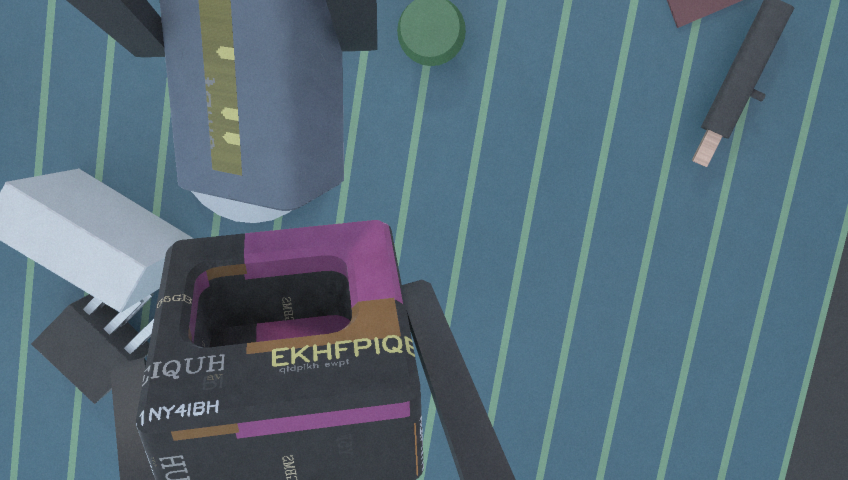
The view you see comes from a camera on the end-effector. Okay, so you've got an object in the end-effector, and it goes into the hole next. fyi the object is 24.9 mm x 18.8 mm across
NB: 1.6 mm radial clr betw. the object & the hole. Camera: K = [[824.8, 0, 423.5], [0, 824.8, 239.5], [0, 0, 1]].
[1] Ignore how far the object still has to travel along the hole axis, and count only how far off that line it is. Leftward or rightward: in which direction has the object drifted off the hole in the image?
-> Rightward

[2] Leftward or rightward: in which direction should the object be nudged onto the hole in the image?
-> Leftward

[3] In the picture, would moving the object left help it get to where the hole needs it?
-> Yes

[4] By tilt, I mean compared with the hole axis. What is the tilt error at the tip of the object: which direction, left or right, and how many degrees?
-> Left, 6°

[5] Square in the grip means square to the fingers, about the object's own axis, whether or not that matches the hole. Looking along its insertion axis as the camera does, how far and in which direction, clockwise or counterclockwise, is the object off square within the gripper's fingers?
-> It's 26° clockwise off square in the fingers.

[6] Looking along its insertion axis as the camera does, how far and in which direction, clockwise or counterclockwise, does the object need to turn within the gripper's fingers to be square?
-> It needs to turn 26° counterclockwise in the fingers.

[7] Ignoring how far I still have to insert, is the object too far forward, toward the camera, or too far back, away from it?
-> It's too far back.

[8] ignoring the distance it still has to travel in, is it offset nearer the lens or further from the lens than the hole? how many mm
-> further from the lens, 11 mm

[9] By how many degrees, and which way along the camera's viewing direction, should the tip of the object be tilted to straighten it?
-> 12° away from the camera

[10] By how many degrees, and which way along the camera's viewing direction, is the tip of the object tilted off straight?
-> 12° toward the camera

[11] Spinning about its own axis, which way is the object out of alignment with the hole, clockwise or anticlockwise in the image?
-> It's out clockwise.

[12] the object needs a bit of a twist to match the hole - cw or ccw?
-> ccw
